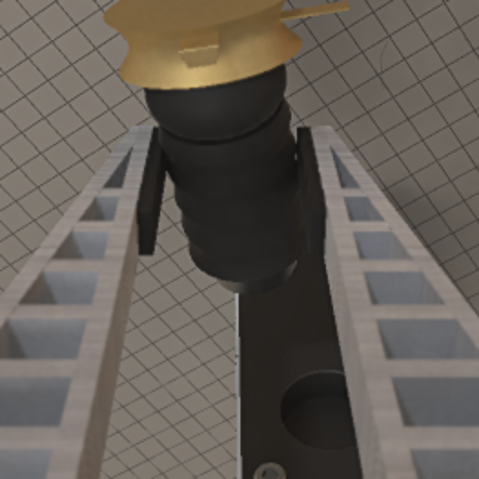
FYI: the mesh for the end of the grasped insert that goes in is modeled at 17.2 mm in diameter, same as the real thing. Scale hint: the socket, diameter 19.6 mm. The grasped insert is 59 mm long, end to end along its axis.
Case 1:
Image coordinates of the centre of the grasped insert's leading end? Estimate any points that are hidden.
(254, 263)

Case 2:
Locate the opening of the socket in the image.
(328, 407)

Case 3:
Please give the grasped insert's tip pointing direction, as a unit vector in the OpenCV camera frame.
[0.17, 0.84, 0.51]

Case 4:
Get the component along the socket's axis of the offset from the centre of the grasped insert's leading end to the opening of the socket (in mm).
31.1 mm

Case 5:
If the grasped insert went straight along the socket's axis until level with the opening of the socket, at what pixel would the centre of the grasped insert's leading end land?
(263, 379)

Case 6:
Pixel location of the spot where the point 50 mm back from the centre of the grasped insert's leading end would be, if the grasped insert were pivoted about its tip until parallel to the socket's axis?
(236, 30)

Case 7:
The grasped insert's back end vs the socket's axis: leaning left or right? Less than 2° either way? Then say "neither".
Left

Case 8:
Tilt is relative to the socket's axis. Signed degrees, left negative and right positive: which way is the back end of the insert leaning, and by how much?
-5°

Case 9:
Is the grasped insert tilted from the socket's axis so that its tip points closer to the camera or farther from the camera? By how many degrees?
Farther, 6°

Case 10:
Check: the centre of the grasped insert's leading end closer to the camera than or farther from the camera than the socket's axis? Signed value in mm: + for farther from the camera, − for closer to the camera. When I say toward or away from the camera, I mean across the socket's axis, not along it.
7.8

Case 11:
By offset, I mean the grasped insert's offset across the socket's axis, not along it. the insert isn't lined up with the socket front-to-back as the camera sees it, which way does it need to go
forward, toward the camera
